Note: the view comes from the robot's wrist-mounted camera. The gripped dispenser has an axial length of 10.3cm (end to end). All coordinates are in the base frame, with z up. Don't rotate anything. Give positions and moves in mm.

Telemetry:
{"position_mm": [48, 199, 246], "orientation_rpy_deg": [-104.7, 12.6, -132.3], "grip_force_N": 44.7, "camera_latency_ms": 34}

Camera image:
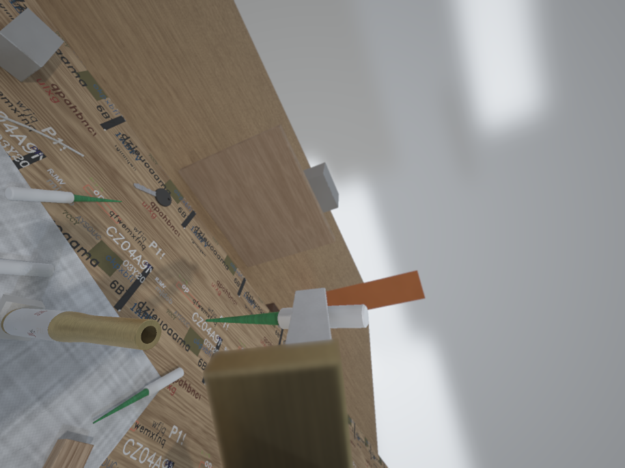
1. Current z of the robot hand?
246 mm

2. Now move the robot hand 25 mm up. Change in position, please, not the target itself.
[0, 0, 25]
